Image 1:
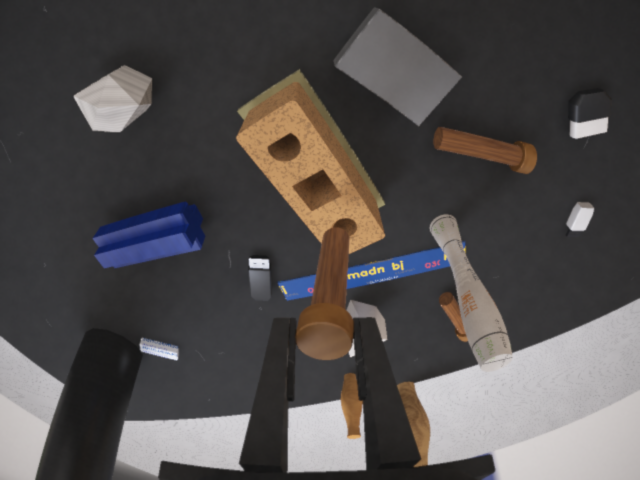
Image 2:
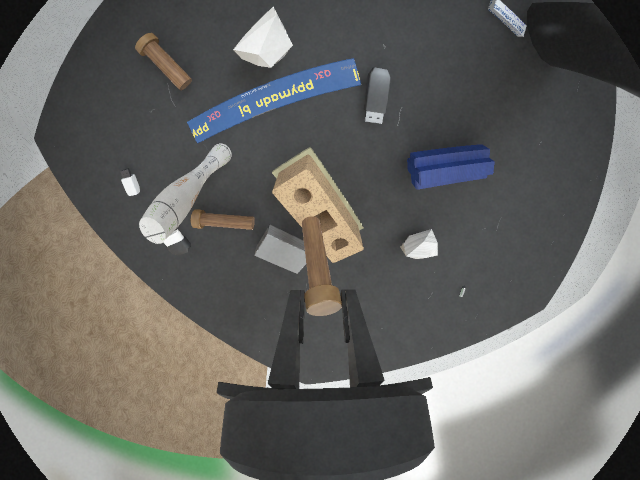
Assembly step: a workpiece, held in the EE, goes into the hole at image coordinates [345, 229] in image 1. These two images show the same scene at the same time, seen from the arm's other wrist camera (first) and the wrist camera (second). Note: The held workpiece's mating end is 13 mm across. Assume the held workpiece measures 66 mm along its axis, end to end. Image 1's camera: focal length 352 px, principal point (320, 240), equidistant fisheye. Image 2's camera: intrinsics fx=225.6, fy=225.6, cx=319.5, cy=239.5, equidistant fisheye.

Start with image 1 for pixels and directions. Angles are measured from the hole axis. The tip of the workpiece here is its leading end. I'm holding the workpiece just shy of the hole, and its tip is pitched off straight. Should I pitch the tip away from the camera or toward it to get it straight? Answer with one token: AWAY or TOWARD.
TOWARD
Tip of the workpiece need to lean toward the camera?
Yes
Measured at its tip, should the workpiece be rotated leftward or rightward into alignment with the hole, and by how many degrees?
Leftward, 5.7°
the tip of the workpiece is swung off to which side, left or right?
right
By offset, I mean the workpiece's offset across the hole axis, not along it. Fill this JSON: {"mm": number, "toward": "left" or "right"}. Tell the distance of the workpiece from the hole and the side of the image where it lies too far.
{"mm": 5.2, "toward": "left"}
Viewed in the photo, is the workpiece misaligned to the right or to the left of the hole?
Left
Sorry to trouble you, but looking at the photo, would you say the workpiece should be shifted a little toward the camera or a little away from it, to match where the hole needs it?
away
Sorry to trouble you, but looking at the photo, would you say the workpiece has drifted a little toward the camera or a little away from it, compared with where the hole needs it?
toward
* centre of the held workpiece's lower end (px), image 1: (336, 239)
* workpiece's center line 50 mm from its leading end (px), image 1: (327, 311)
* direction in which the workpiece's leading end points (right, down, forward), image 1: [0.10, -0.53, 0.84]
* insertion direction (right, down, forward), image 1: [-0.02, -0.65, 0.76]
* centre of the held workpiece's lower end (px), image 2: (310, 223)
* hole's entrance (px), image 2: (302, 196)
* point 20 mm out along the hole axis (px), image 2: (301, 211)
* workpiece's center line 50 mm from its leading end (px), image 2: (320, 284)
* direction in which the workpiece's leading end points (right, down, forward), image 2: [-0.13, -0.74, 0.66]
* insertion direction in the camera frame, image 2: [-0.02, -0.65, 0.76]
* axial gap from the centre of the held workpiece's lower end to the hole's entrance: 20.1 mm
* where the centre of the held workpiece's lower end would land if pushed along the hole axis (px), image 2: (311, 207)
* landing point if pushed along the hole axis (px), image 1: (334, 214)
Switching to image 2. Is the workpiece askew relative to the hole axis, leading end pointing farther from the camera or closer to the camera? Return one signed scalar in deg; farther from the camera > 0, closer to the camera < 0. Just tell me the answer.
-7.5
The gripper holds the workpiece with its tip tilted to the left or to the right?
The tip is tilted to the left.
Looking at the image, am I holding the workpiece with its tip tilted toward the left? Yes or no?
Yes
